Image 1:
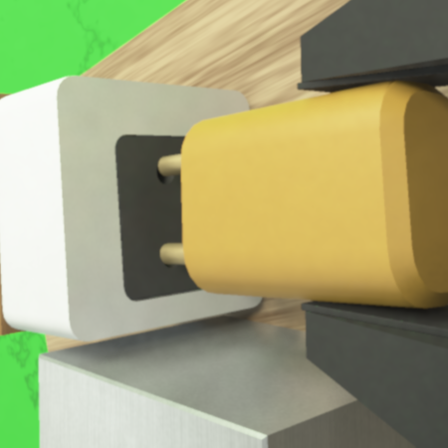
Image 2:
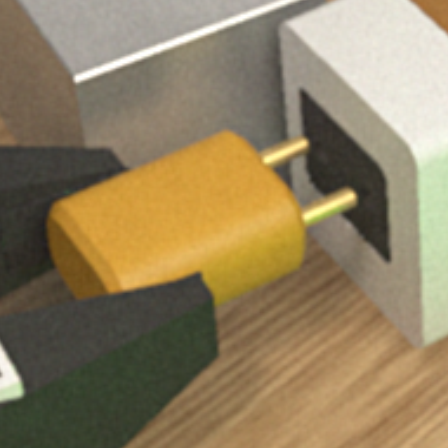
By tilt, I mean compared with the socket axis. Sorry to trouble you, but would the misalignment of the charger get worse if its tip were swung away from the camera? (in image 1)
Yes
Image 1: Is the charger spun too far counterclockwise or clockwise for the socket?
Clockwise
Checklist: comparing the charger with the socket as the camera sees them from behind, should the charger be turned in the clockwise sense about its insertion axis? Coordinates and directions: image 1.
No
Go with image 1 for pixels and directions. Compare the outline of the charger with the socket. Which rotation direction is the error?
Clockwise
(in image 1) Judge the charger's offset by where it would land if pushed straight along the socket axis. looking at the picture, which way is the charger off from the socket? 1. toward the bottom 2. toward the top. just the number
2
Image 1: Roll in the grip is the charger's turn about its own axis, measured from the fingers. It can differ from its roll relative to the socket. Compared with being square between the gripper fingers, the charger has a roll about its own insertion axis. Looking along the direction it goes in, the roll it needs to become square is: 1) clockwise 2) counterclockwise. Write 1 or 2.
2
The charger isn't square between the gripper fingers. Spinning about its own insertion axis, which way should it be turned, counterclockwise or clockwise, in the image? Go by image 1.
counterclockwise
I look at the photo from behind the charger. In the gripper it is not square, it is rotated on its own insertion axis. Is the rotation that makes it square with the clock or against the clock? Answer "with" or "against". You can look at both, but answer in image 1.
against
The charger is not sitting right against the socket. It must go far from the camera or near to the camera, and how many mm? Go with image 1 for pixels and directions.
Far from the camera, by 5.2 mm.
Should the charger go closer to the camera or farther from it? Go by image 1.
Farther
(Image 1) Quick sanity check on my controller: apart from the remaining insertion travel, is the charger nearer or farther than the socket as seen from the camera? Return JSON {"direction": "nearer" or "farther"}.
{"direction": "nearer"}
